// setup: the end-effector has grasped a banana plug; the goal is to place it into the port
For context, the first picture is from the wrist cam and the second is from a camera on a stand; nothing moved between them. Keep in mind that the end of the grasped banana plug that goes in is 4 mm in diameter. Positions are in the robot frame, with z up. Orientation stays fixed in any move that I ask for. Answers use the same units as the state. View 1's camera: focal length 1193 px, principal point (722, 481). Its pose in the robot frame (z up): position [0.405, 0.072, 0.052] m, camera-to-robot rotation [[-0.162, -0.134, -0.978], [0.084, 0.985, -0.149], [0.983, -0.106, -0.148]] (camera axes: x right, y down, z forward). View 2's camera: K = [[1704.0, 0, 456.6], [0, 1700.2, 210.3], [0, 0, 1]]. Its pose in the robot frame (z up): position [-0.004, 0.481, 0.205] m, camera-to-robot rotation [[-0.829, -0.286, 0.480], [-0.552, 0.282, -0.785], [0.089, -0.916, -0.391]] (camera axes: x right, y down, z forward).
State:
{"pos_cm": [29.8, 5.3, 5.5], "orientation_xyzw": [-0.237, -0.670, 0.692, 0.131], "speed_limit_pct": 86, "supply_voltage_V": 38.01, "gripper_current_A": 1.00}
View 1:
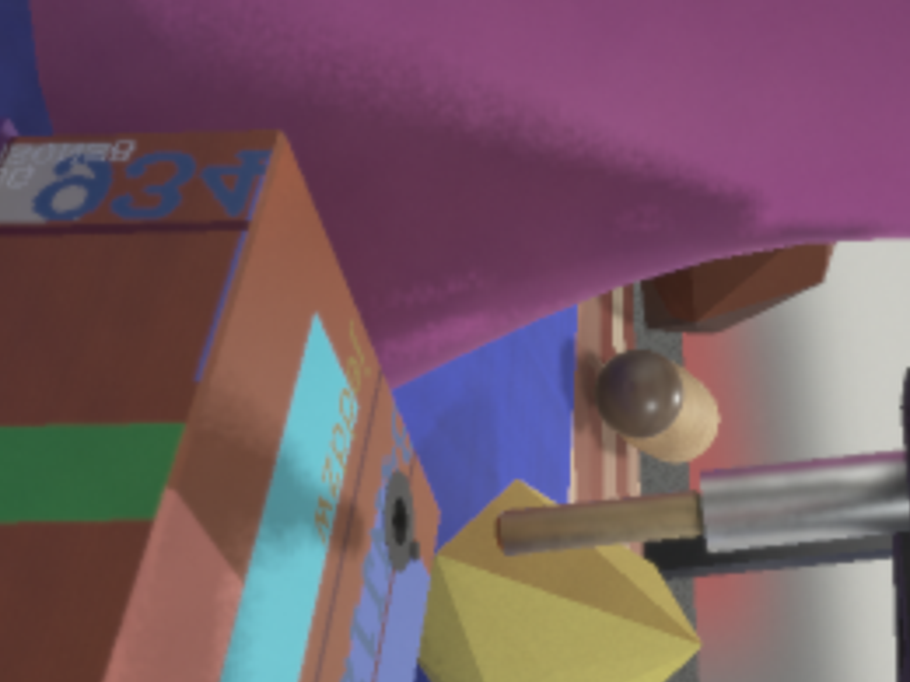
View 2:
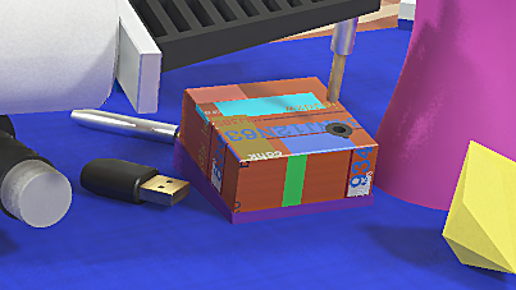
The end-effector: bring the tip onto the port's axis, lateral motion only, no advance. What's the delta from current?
[-0.3, -0.2, 0.0]
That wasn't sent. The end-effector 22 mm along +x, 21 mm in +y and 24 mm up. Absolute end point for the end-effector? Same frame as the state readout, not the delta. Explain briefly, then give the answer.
Now at [29.8, 5.3, 5.5]
Move by [2.2, 2.1, 2.4]
x: 29.8 + 2.2 = 32.0
y: 5.3 + 2.1 = 7.4
z: 5.5 + 2.4 = 7.9
So: [32.0, 7.4, 7.9]
